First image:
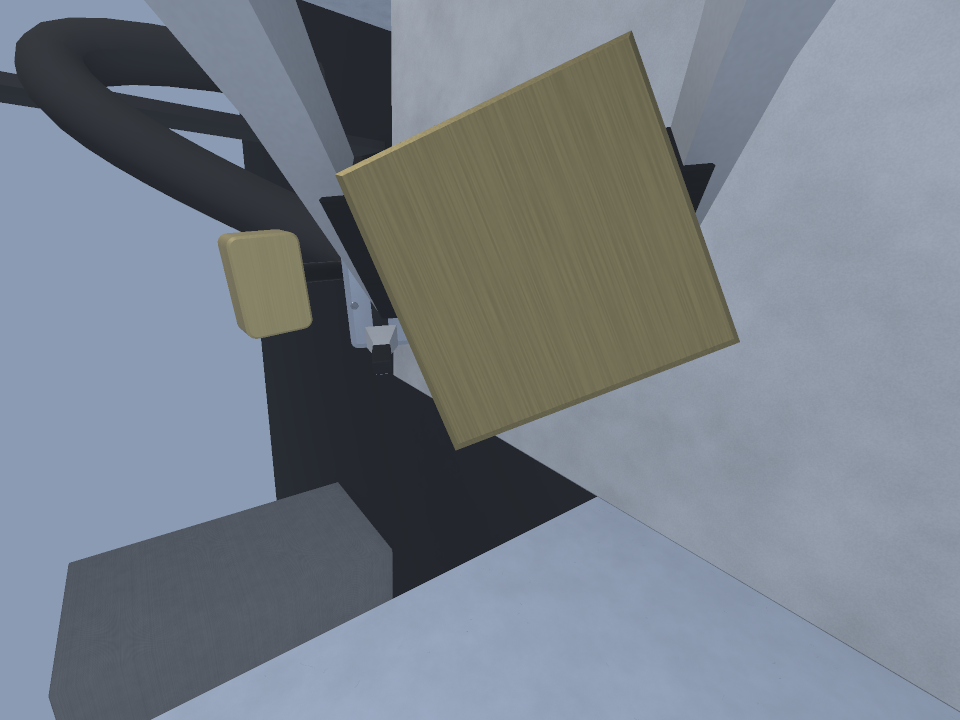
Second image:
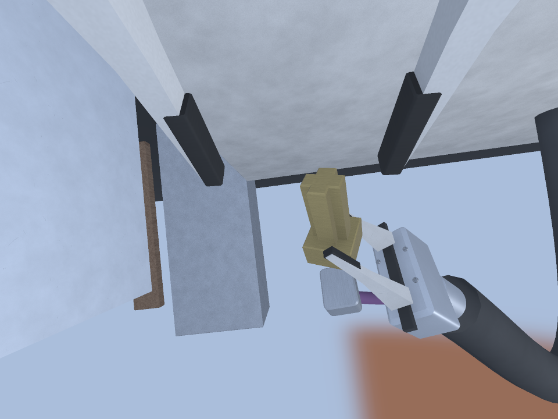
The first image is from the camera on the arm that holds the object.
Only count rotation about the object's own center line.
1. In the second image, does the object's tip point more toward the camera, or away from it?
toward

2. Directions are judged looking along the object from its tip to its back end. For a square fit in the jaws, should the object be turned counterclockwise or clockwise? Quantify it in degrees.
19.0° counterclockwise

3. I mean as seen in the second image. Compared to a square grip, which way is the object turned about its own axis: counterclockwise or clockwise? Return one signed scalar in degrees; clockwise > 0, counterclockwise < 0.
+19.0
